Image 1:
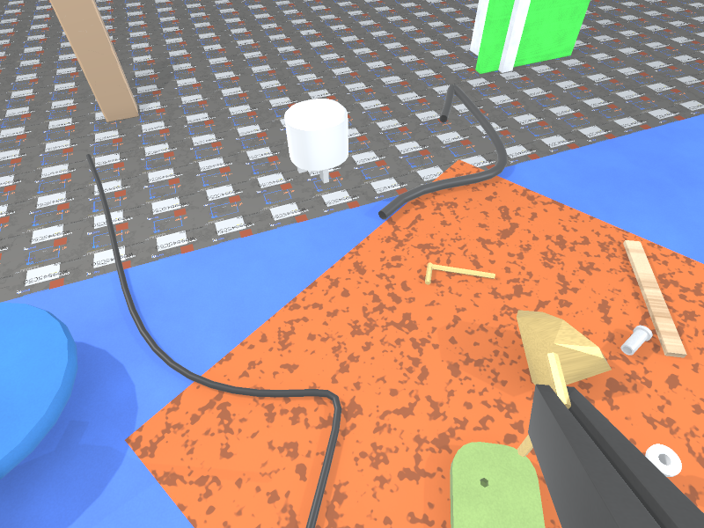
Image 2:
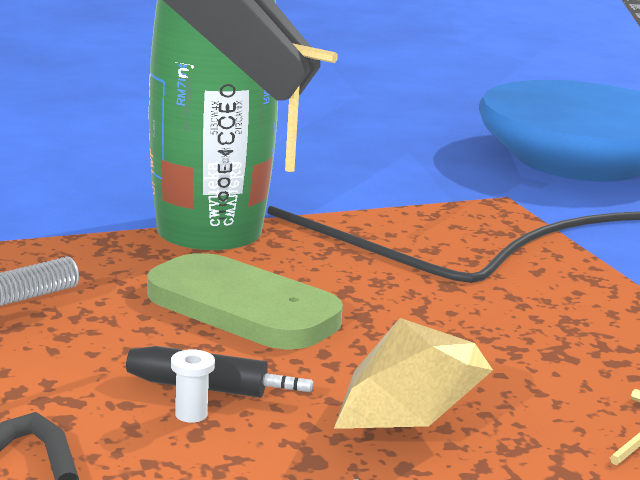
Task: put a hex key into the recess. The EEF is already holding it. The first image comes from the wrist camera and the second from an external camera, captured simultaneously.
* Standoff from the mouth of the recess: 43.2 mm
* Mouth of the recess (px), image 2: (293, 299)
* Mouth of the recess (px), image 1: (484, 482)
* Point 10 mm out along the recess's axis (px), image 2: (295, 270)
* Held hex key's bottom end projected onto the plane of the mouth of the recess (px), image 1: (491, 490)
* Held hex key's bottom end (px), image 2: (289, 170)
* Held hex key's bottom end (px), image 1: (522, 452)
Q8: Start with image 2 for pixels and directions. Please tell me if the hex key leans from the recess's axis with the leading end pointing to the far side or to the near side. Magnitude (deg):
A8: 0°
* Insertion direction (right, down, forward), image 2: [-0.06, 0.92, 0.38]
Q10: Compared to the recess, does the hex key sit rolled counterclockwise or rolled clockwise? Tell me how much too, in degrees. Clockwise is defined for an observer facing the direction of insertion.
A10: Hard to tell from this view: somewhere between 5° clockwise and 26° counterclockwise. A closer look or another angle would help.
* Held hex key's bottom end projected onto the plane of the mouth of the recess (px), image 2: (282, 299)
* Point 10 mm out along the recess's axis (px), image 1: (490, 474)
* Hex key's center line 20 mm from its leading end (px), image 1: (541, 427)
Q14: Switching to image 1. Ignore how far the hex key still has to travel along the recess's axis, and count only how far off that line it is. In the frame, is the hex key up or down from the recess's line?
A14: It's down from the line in the frame.
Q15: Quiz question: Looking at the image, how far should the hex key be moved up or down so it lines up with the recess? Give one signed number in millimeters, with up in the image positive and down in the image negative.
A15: +3.0 mm
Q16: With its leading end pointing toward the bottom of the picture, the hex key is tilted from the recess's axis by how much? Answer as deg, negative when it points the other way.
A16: 0
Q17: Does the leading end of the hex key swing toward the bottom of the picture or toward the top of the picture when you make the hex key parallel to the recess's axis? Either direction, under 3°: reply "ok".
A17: ok
